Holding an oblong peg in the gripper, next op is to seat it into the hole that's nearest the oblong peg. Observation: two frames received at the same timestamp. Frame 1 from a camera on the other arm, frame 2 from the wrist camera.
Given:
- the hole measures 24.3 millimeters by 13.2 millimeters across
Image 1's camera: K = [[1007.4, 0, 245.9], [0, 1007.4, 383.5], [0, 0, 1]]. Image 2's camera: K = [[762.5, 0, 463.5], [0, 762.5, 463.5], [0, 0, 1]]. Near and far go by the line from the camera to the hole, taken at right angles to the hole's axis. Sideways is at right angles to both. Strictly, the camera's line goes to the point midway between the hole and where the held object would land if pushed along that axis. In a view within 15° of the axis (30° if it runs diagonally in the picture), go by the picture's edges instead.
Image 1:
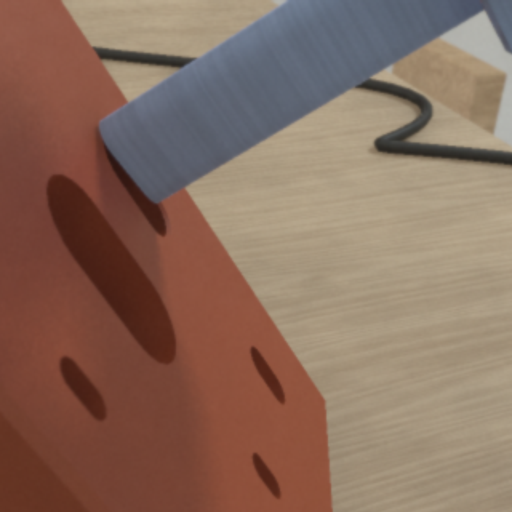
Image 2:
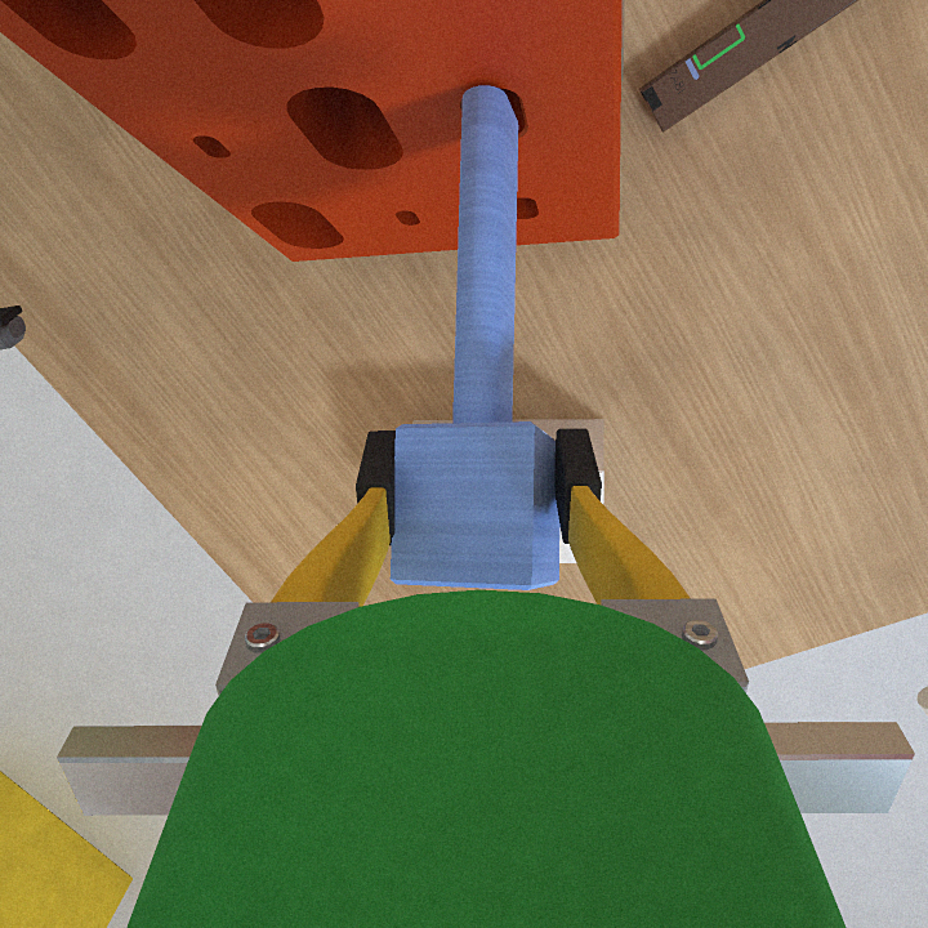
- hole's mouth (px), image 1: (138, 187)
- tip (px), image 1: (130, 162)
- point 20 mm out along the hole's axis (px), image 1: (218, 142)
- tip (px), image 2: (491, 112)
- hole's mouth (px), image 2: (495, 117)
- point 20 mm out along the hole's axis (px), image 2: (495, 198)
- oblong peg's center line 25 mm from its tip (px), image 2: (488, 214)
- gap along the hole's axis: 2 mm
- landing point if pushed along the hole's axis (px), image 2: (491, 105)
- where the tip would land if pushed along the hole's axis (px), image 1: (124, 166)
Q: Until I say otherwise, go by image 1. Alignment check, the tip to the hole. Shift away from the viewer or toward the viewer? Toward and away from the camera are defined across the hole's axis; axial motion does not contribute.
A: away
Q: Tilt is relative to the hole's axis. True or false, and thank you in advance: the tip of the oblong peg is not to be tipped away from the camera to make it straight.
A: True
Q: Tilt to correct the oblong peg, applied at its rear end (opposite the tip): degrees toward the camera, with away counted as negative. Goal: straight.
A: -2.0°
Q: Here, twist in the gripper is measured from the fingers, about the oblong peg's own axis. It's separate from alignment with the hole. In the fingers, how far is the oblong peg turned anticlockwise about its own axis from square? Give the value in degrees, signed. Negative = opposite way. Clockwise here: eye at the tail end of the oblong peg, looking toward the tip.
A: 16.1
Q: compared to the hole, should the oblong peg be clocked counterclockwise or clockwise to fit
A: clockwise
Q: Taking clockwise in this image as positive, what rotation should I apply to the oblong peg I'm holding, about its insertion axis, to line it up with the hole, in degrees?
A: +6.0°
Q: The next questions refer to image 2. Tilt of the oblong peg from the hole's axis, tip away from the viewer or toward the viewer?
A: away
